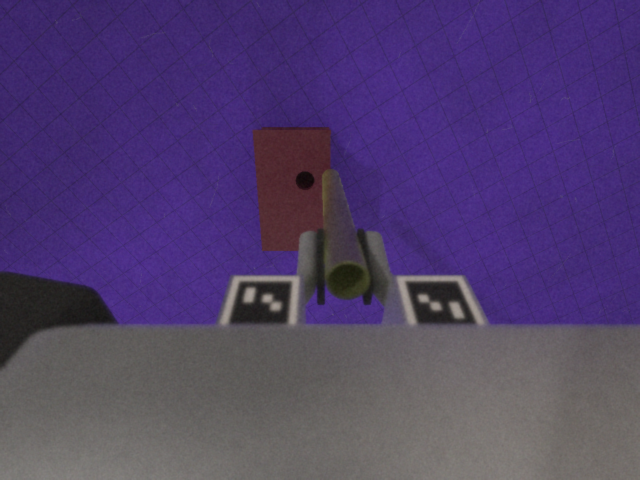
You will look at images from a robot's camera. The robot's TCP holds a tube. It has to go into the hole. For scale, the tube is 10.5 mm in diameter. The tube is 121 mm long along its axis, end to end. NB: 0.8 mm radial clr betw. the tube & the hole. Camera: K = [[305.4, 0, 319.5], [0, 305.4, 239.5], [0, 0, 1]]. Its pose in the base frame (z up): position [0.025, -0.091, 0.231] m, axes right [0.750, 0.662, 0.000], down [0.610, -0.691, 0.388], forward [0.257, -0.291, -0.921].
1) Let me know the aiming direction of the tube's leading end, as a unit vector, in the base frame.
[0.00, 0.00, -1.00]
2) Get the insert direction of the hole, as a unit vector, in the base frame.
[0.00, 0.00, -1.00]
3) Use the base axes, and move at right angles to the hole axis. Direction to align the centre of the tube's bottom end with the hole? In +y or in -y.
-y
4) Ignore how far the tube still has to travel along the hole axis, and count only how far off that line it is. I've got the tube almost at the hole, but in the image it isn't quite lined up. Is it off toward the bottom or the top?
top
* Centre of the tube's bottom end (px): [330, 177]
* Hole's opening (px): [305, 180]
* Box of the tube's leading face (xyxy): [322, 168, 339, 186]
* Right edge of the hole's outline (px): [314, 180]
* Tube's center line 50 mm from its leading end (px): [334, 200]
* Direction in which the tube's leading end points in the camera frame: [0.00, -0.39, 0.92]
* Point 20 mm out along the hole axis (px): [303, 188]
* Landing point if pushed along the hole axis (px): [330, 173]
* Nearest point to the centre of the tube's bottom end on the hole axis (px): [304, 185]
